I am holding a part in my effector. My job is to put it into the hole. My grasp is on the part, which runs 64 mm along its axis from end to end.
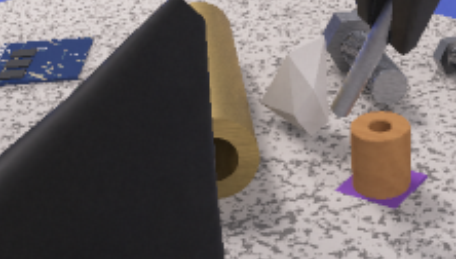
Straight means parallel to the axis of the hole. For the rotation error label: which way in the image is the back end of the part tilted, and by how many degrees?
Right, 23.4°

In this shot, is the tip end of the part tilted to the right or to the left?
It's tilted to the left.

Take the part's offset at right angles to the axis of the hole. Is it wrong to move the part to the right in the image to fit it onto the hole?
No

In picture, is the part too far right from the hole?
No

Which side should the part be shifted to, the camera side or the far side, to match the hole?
The far side, 5 mm.

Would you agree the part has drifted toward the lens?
Yes

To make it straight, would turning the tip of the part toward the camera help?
Yes
